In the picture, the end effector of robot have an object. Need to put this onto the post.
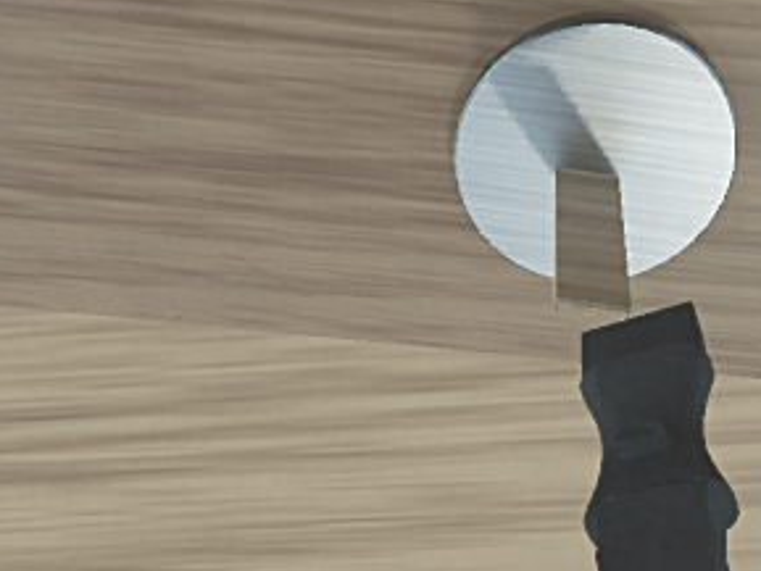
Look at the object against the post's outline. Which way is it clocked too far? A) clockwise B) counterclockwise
B
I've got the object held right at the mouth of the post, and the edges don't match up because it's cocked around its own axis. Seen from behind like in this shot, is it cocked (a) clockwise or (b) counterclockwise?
b
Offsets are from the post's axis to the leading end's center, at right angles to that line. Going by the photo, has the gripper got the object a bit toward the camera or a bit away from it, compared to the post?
A bit toward the camera, 1.0 mm.
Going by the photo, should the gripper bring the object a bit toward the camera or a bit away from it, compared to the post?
A bit away from the camera, 1.0 mm.
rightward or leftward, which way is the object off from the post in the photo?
rightward
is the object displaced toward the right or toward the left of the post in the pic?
toward the right
